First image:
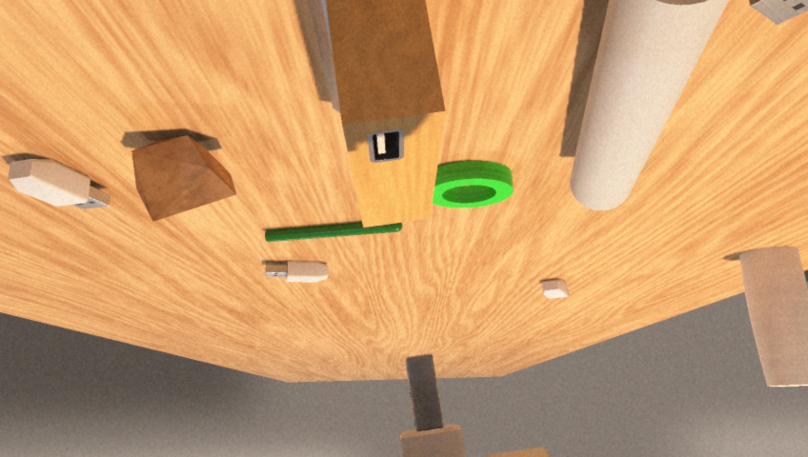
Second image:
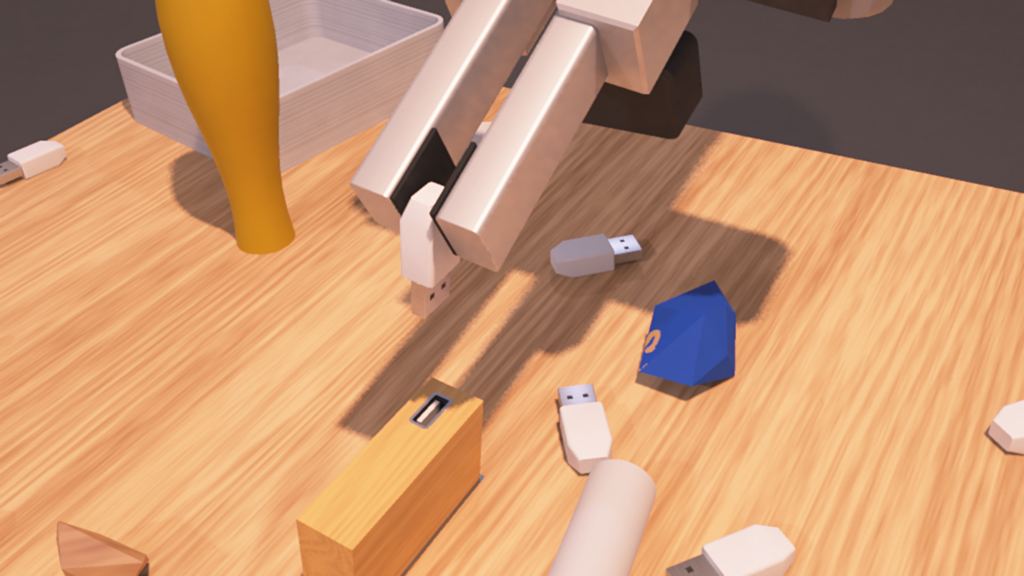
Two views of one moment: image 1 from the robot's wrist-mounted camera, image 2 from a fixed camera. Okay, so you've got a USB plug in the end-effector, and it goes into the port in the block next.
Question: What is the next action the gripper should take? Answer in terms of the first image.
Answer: It's lined up and straight, so slide it straight in.

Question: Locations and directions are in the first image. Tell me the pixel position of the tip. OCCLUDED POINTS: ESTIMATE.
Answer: [418, 357]

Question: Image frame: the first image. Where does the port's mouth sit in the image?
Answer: [386, 146]

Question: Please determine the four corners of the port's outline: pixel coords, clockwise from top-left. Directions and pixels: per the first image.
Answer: [372, 134], [399, 130], [399, 157], [374, 160]

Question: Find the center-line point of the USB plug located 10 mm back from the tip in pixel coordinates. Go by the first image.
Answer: [426, 416]

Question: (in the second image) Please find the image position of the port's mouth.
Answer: [430, 410]

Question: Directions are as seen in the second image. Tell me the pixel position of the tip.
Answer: [430, 304]

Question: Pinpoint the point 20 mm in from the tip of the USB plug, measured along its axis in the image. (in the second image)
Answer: [430, 244]

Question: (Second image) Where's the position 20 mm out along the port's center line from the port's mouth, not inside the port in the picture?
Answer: [430, 360]

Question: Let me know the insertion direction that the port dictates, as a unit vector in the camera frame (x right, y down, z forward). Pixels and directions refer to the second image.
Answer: [-0.05, 0.77, 0.63]

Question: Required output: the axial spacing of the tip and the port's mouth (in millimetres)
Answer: 40

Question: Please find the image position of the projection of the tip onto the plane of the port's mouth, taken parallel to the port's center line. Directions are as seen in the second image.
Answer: [430, 410]

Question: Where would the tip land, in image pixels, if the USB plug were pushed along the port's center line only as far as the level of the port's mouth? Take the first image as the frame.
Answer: [386, 146]

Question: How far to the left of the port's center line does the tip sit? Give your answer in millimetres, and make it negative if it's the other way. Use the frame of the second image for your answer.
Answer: 0

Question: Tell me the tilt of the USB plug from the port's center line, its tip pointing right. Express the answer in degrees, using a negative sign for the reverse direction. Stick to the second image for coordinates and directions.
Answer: 0.0
